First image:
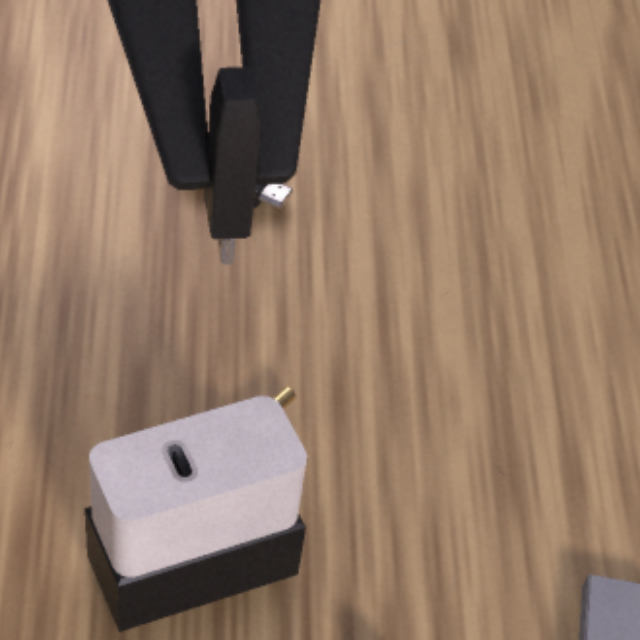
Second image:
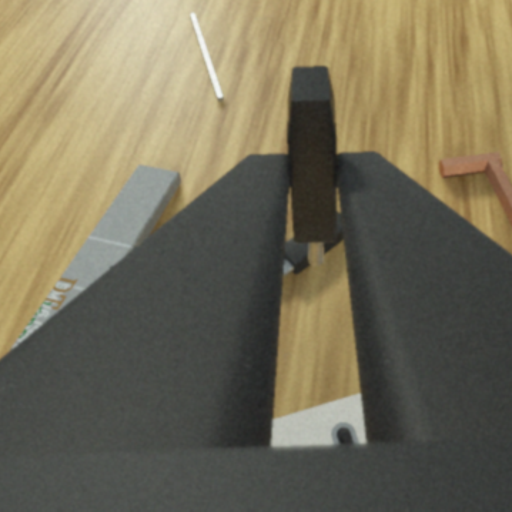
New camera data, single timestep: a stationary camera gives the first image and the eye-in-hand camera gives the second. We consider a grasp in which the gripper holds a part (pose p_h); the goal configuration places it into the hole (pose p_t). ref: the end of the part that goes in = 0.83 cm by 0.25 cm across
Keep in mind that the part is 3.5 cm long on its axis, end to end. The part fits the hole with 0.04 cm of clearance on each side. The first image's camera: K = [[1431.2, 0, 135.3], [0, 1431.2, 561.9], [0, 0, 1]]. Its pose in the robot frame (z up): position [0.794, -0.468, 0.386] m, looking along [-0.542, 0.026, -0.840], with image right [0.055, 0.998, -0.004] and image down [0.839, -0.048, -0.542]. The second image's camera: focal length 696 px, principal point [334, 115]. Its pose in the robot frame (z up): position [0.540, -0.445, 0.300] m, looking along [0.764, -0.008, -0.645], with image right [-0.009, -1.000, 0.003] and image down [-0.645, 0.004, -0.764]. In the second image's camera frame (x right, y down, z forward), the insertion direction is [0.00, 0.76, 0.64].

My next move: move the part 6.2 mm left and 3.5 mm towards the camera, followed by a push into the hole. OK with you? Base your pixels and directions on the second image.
Not yet. That move goes the wrong way. Roll the part 15 degrees counterclockwise, as seen from its back end. Shift the part 6.2 mm right and 3.5 mm towards the camera. Then push it straight in.

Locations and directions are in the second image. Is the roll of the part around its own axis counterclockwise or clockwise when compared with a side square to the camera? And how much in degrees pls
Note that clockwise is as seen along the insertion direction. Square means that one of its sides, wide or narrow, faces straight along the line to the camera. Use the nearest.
1 degree clockwise

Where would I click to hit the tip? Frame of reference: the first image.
[225, 248]

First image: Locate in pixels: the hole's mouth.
[179, 460]

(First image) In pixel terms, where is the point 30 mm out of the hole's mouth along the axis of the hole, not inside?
[183, 368]

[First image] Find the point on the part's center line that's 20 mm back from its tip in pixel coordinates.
[231, 158]

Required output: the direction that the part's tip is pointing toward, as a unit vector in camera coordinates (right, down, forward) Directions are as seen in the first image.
[0.00, 0.54, 0.84]

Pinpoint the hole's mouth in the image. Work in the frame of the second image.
[347, 446]

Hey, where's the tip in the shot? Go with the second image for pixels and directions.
[315, 247]

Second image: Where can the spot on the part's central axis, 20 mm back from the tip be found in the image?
[312, 161]

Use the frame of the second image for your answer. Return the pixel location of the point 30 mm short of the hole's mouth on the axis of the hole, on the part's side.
[349, 376]

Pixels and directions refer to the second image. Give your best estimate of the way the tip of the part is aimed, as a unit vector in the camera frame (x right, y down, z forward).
[0.00, 0.76, 0.65]

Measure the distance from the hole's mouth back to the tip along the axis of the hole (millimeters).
65.3

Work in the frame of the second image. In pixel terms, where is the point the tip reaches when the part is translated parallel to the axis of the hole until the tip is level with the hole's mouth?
[320, 430]

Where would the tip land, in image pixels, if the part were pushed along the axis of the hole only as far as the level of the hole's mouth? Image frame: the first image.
[210, 472]

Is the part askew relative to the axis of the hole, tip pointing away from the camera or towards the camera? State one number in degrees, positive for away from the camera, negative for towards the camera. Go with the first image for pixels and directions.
0
